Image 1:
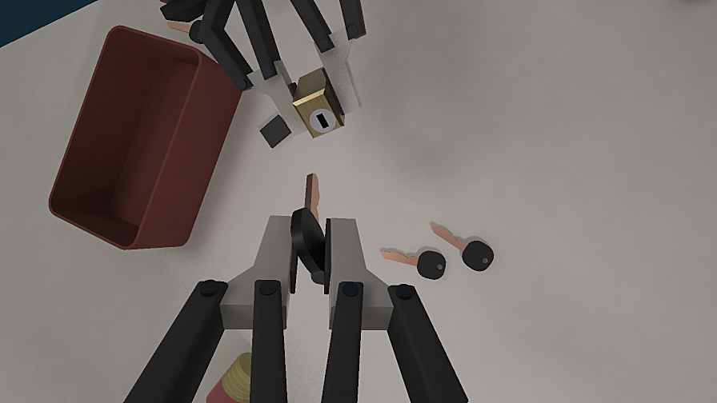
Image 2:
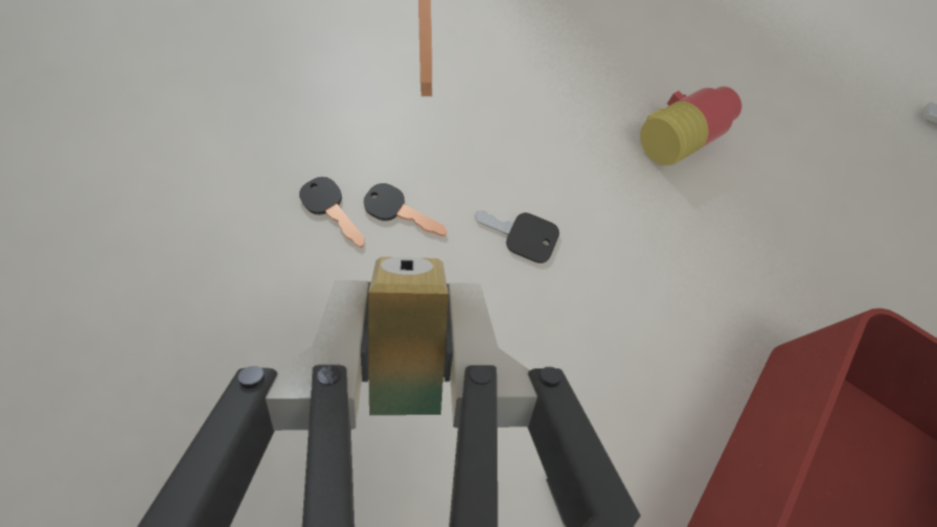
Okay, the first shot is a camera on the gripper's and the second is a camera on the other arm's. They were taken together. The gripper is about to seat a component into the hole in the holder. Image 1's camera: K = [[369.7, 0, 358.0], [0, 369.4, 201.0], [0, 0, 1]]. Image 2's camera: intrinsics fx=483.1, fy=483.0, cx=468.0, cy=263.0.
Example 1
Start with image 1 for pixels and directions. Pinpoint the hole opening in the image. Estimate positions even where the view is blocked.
(322, 120)

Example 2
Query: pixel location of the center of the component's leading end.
(313, 176)

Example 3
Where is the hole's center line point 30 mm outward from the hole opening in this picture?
(318, 153)

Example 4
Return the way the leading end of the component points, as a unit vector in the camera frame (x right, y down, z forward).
[-0.07, -0.61, 0.79]

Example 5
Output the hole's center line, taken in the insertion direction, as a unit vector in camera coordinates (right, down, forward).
[-0.01, -0.63, 0.77]

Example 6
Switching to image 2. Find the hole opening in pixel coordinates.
(407, 265)

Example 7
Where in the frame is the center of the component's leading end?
(426, 96)

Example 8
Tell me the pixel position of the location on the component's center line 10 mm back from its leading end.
(425, 49)

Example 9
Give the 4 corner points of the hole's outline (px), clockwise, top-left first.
(400, 259), (413, 260), (413, 270), (399, 270)

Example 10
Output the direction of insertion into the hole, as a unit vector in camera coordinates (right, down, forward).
[-0.07, 0.94, 0.34]

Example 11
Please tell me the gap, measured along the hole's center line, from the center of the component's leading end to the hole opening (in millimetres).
40

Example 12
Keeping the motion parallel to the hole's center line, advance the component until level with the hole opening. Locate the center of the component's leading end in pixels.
(420, 260)

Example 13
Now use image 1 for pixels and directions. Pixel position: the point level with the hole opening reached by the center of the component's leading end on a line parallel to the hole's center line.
(320, 130)

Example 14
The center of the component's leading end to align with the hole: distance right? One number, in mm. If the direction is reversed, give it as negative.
1

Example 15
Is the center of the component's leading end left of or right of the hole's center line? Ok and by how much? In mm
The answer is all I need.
1 mm left

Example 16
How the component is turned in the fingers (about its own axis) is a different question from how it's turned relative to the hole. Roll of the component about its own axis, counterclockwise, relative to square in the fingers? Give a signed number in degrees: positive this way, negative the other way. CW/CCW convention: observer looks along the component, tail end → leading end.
27

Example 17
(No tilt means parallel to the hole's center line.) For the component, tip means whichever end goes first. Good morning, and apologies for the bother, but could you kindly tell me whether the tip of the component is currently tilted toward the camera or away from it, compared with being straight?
Away

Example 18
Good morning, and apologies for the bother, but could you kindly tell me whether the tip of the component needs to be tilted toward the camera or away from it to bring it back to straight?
Toward

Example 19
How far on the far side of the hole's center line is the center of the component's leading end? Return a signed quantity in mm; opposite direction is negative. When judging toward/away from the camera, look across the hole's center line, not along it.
5

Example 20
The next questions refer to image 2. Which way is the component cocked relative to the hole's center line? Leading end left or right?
Right

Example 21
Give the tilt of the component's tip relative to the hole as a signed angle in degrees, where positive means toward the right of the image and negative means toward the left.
+3°
